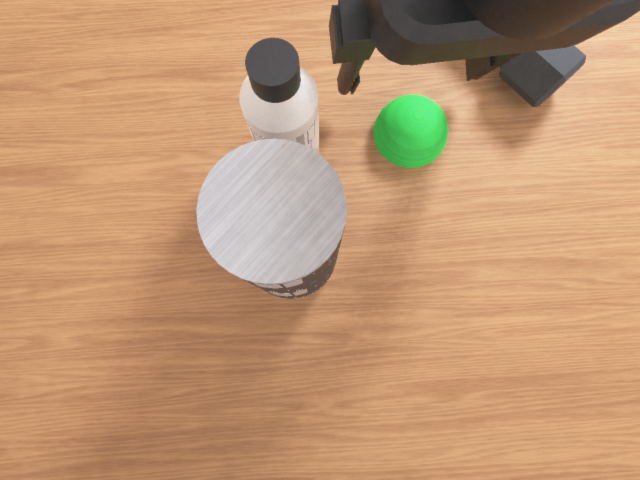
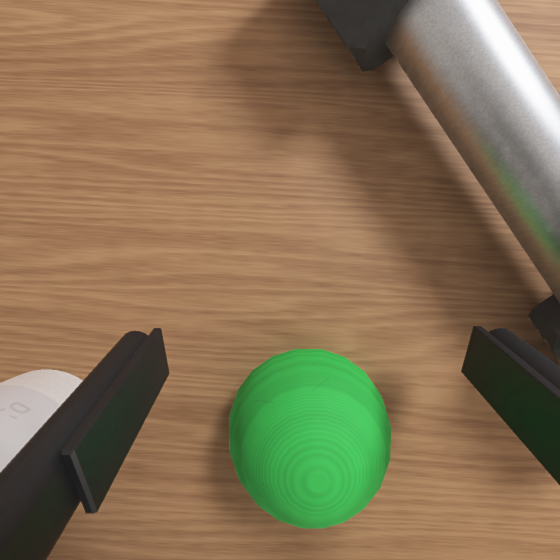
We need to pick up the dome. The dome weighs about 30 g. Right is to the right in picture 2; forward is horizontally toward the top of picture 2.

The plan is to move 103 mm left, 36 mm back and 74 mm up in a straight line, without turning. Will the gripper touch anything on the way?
Yes
